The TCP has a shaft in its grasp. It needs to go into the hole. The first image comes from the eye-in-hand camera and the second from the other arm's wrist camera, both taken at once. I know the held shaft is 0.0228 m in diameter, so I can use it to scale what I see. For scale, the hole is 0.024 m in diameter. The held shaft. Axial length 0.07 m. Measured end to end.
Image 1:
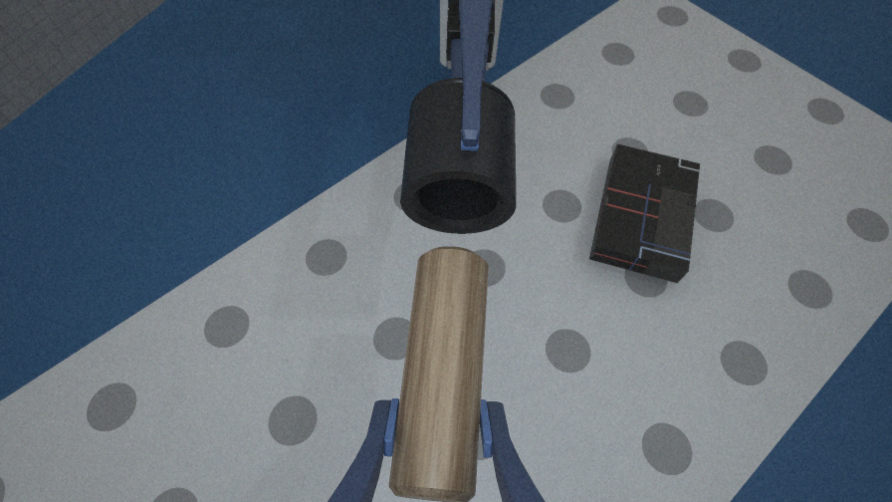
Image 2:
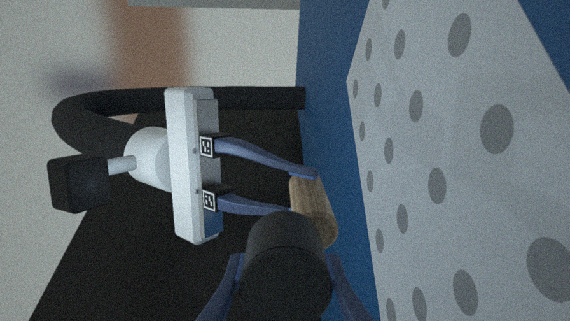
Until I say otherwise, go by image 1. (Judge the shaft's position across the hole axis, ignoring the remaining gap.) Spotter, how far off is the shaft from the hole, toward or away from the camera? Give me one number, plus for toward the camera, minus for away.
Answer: -16.4 mm

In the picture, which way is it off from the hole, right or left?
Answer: left

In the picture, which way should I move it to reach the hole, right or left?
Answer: right

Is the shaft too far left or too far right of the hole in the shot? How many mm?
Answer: Left, 0.6 mm

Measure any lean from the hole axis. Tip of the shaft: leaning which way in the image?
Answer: Right

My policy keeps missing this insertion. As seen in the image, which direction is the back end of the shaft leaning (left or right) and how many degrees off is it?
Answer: Left, 2 degrees
